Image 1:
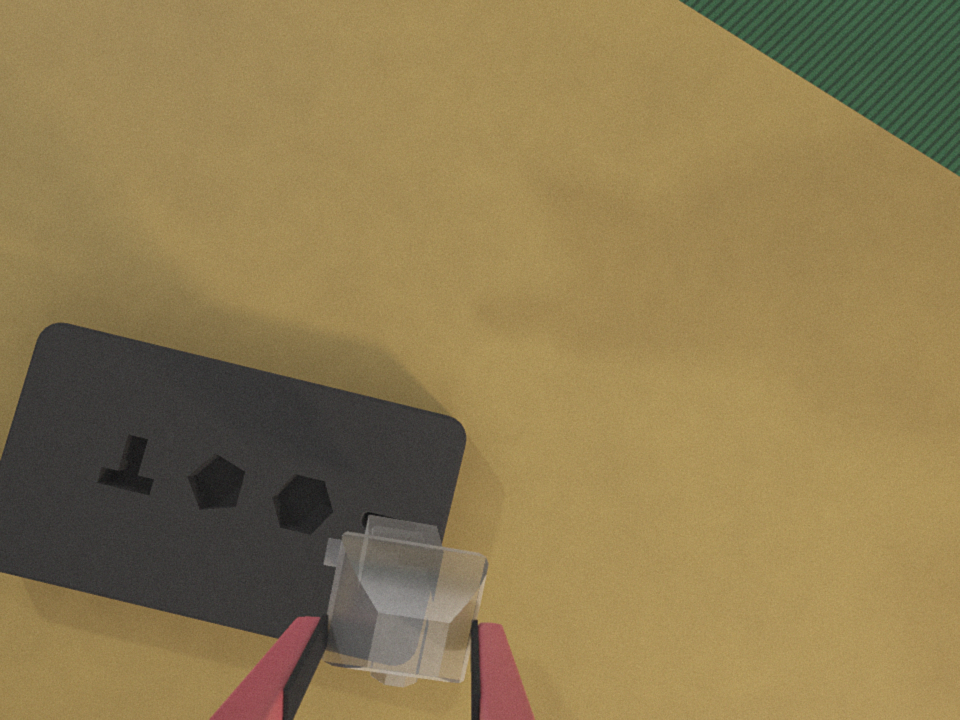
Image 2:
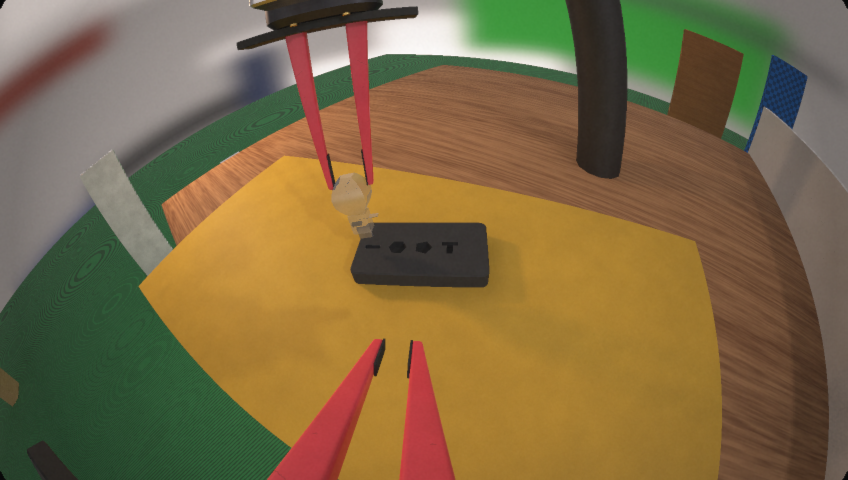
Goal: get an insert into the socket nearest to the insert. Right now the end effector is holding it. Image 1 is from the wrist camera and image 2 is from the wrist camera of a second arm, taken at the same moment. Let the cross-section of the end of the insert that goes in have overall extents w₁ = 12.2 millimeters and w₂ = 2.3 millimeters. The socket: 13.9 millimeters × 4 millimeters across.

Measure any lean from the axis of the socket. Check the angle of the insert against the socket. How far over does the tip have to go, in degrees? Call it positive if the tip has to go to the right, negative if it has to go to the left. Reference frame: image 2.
-3°
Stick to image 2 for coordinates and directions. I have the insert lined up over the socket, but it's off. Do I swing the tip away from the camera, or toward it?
Away from the camera.
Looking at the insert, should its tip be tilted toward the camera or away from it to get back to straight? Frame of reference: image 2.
away
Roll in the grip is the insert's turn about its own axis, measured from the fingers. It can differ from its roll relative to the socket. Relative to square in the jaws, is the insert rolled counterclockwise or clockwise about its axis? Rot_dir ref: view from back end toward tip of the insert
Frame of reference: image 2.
Clockwise
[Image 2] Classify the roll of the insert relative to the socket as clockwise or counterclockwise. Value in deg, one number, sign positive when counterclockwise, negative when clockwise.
3
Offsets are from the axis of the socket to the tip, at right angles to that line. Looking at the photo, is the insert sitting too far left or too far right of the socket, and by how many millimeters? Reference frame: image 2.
Too far left, 2.8 mm
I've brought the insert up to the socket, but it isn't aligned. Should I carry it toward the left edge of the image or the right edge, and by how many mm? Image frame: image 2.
The right edge, 2.8 mm
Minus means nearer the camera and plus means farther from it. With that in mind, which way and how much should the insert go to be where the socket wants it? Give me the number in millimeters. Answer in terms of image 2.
-1.1 mm
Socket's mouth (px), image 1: [388, 525]
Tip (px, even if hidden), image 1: [397, 533]
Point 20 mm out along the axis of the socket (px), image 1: [381, 535]
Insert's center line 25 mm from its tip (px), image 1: [401, 572]
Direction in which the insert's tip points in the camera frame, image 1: [-0.13, -0.09, 0.99]
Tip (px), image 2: [366, 237]
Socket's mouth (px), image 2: [372, 246]
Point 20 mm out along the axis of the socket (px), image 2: [368, 229]
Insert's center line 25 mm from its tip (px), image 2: [357, 211]
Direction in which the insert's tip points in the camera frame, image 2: [0.20, 0.82, 0.54]
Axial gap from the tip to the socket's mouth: 11.5 mm
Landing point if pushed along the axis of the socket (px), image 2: [369, 246]
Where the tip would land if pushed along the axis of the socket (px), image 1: [399, 527]
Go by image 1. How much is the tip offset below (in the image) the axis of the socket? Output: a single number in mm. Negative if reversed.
0.6
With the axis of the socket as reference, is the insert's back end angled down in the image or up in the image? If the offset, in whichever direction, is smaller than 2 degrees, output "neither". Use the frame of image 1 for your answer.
Down
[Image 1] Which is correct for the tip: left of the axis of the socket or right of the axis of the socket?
Right
